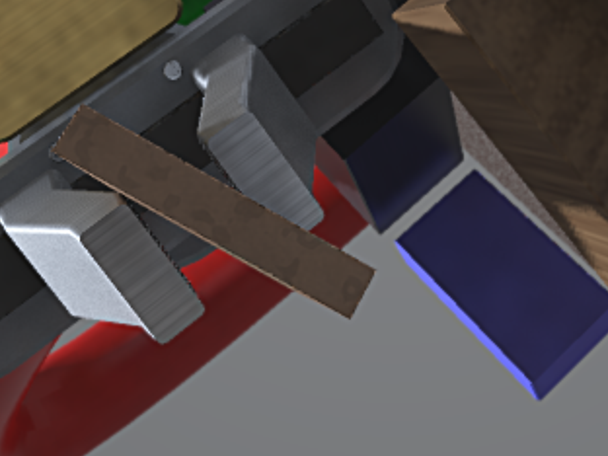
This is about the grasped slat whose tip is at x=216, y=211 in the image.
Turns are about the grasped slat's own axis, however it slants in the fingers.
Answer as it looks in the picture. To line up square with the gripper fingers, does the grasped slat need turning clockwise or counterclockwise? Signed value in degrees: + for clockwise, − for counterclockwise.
23
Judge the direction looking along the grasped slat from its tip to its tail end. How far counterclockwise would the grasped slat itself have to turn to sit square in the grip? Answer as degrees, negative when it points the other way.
-23
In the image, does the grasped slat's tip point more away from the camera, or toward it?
toward
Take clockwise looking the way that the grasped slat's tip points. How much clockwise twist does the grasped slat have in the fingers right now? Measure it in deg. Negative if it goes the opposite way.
23
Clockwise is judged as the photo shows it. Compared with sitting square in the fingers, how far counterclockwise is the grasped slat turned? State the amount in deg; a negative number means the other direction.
23
